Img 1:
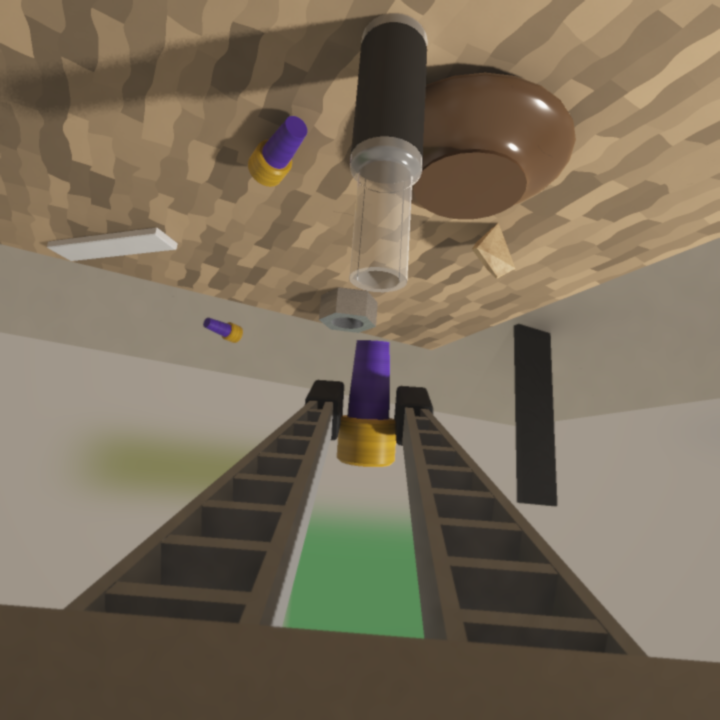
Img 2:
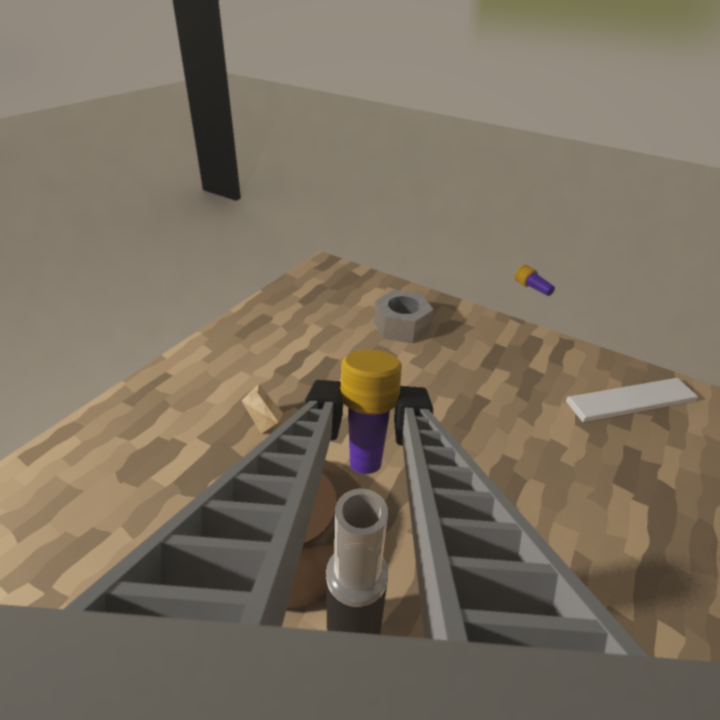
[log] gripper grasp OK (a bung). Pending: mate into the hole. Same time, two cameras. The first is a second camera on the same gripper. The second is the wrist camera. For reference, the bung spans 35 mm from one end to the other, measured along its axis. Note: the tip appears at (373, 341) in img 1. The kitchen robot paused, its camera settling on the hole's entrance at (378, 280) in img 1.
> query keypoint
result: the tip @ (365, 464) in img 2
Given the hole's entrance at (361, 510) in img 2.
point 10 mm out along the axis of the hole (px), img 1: (375, 311)
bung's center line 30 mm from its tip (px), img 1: (366, 443)
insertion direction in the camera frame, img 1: [0.07, -0.95, 0.30]
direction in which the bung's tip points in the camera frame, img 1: [0.06, -1.00, 0.04]
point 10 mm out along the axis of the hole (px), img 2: (362, 492)
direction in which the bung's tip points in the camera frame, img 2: [-0.05, 0.91, 0.40]
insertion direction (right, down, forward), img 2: [-0.04, 0.78, 0.62]
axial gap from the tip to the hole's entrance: 17 mm
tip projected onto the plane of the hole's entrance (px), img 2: (363, 498)
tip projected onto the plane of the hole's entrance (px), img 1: (376, 287)

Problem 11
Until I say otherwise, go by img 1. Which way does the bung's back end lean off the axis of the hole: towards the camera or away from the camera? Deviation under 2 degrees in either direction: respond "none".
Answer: away

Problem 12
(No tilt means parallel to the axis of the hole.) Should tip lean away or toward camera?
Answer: away

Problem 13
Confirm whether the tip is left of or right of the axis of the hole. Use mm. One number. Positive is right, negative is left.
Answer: 0

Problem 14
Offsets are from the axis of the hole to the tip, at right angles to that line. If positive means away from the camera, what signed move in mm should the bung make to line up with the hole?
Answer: -5 mm
